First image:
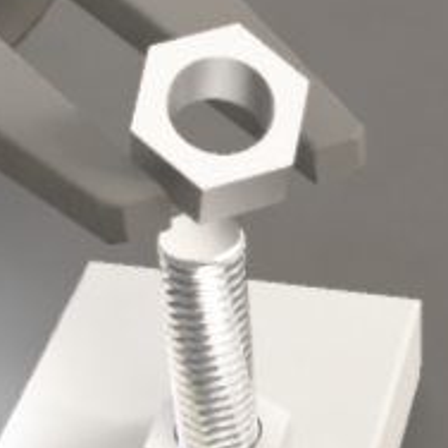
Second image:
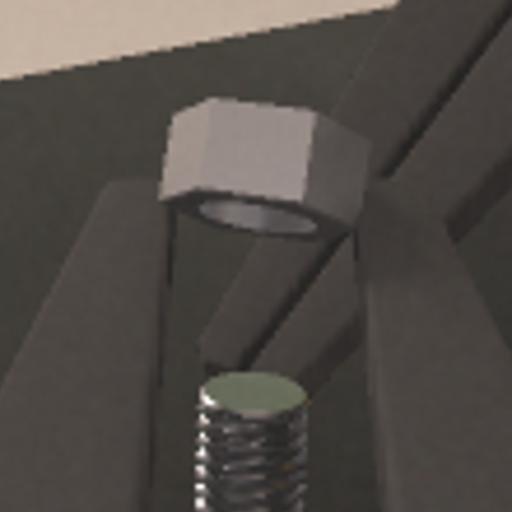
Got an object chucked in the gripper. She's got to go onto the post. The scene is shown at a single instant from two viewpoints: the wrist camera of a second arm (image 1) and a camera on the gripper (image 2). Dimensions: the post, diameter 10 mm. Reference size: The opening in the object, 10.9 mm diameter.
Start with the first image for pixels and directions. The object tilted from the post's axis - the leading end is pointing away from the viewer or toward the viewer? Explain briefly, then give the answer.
If it were straight, the object would be seen about 57° from end-on
It's seen about 28° from end-on
Its top leans 57 - 28 = 29° toward the viewer, so its leading end points away from the viewer
=> Away
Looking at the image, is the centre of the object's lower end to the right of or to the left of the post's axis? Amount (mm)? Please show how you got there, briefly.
Leading end at (215, 145), post at (200, 235)
Gap along the axis ≈ 14.5 mm
Pushed straight on, it lands at (224, 260)
Its miss has a component of 22.3 px to the right
Scale that way ≈ 9.13 px/mm
Offset = 22.3 / 9.13 = 2.4 mm
=> Right, 2.4 mm
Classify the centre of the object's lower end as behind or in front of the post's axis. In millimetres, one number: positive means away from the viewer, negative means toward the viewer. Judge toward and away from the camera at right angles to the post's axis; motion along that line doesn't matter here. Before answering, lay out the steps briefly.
The first image: leading end at (215, 145), post at (200, 235)
The second image: leading end at (256, 217), post at (254, 391)
Let g be the gap along the axis, d the offset away from the first image's camera, and s the offset to the right in the first image
s ≈ 2.4 mm
In the first image it looks 8.9 mm out along the axis: 0.81 g + 0.59 d = 8.9
In the second image it looks 15.4 mm out along the axis: 0.92 g - 0.36 d + 0.15 s = 15.4
Solving: g = 14.5 mm, d = -4.8 mm
=> -4.8
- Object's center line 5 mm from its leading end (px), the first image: (218, 122)
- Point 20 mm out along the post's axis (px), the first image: (185, 75)
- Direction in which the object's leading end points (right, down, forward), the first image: [-0.12, 0.27, 0.95]
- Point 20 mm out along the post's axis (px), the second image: (262, 176)
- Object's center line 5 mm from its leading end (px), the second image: (265, 164)
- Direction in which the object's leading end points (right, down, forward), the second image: [-0.18, 0.93, -0.32]
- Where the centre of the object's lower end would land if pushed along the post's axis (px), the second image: (251, 368)
